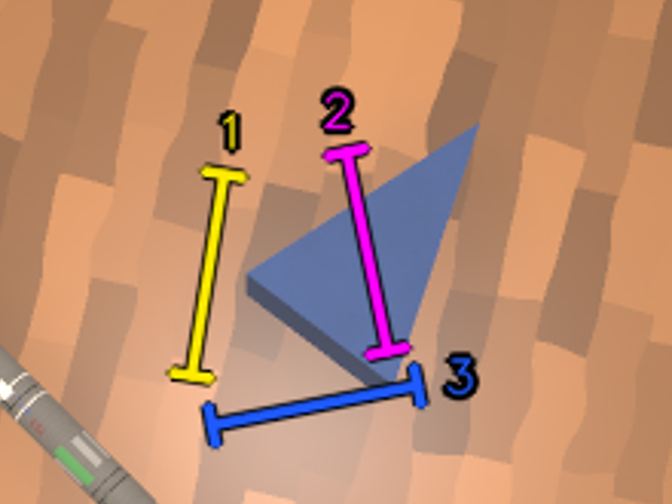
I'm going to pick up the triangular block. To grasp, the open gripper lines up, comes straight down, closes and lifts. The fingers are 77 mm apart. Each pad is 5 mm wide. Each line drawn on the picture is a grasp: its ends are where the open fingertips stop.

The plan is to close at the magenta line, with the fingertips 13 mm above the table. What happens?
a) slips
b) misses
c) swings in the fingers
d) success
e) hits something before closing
e
